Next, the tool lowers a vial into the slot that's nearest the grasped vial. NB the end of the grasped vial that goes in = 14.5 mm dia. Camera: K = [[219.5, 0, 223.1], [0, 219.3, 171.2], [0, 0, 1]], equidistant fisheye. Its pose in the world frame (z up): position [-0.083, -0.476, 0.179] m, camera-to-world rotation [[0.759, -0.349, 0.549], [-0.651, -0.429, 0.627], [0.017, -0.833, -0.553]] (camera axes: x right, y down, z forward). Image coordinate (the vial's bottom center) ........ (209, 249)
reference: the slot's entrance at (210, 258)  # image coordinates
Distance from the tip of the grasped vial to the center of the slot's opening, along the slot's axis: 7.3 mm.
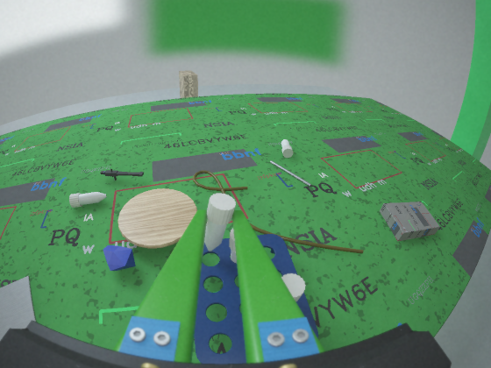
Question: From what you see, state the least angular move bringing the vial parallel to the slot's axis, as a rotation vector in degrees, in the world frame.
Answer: [-5, -10, 0]
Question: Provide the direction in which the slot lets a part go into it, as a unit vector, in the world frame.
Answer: [0.00, 0.00, -1.00]
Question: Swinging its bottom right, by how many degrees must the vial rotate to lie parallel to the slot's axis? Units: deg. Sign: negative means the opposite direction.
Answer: 11
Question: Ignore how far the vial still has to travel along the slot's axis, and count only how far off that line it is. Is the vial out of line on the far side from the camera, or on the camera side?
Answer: On the far side from the camera, 4 mm.
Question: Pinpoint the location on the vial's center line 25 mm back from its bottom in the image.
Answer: (215, 229)
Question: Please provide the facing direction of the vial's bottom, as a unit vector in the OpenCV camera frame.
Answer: [-0.20, 0.84, 0.50]
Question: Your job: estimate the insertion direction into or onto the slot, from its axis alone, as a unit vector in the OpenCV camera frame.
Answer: [-0.02, 0.83, 0.55]
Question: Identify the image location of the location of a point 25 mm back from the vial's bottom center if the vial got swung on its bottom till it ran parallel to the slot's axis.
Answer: (209, 229)
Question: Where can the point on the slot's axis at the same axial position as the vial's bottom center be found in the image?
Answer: (210, 253)
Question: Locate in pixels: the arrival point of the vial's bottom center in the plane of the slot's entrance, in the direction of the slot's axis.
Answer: (210, 254)
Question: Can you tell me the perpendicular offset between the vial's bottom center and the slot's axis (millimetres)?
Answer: 4
